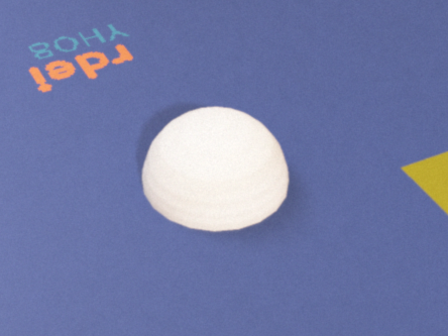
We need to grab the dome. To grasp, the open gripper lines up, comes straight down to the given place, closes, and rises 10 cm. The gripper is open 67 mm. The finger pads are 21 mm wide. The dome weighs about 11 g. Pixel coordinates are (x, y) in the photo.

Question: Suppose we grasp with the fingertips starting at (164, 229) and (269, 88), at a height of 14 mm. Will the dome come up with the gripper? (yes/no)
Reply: no
